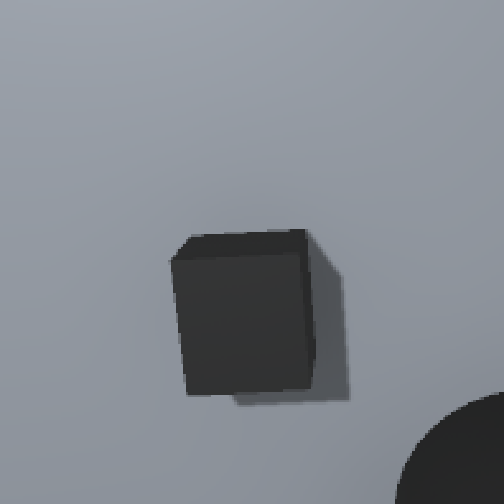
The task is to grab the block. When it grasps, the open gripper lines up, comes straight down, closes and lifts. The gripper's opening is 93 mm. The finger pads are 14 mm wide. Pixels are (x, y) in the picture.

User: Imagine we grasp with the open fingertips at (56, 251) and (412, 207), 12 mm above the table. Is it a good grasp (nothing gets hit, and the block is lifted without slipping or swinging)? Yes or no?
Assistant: Yes
